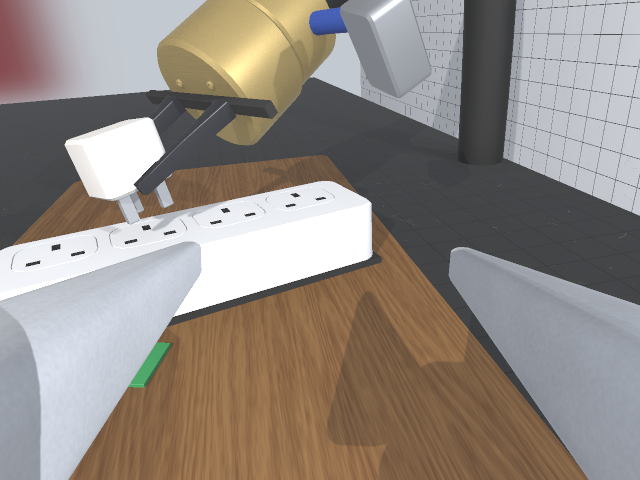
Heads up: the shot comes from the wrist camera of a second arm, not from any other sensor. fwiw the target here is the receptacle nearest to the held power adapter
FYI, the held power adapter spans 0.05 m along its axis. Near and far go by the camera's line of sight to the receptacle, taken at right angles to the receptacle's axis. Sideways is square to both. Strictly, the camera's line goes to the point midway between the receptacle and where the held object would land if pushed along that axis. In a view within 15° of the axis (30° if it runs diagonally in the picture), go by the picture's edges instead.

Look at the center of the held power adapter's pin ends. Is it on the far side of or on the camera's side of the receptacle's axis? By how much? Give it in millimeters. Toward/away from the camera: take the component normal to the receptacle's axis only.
Camera's side, 0.1 mm
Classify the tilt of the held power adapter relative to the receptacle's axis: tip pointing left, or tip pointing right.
Right
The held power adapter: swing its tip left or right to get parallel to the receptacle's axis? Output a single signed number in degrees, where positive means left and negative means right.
10
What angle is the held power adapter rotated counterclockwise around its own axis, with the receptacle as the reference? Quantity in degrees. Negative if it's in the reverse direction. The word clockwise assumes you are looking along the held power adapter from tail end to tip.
19
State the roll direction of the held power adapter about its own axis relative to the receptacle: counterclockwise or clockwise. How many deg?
Counterclockwise, 19 deg
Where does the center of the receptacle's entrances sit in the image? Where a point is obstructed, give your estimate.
[148, 231]
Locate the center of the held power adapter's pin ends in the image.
[144, 212]
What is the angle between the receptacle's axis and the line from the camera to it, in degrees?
69 deg
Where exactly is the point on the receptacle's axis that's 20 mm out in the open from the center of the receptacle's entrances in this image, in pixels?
[141, 200]
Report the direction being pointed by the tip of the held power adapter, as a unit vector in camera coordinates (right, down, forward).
[0.25, 0.88, 0.40]
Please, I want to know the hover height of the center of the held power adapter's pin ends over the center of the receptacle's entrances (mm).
12.3 mm
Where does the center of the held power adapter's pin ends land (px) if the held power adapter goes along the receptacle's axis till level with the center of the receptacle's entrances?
[148, 231]
